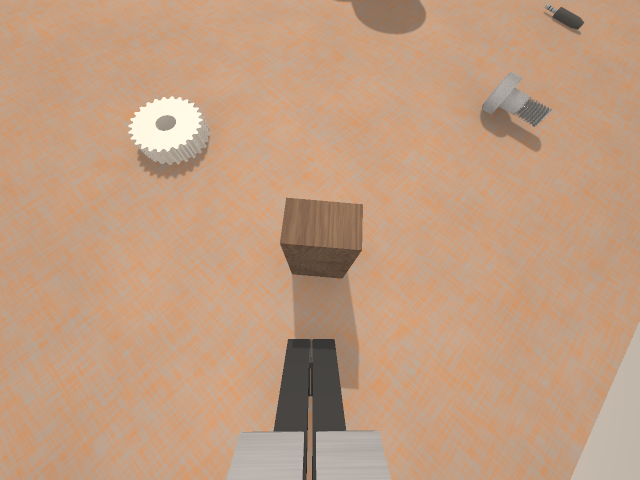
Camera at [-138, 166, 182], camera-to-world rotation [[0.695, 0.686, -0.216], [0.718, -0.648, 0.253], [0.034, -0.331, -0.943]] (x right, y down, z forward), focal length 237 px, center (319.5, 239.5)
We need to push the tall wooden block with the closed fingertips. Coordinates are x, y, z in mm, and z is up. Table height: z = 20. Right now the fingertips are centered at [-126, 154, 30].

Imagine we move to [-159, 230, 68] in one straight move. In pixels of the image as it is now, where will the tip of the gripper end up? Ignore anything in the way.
[370, 205]

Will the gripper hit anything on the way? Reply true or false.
true

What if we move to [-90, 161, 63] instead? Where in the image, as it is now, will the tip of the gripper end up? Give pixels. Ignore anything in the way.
[381, 417]

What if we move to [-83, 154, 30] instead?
[365, 416]
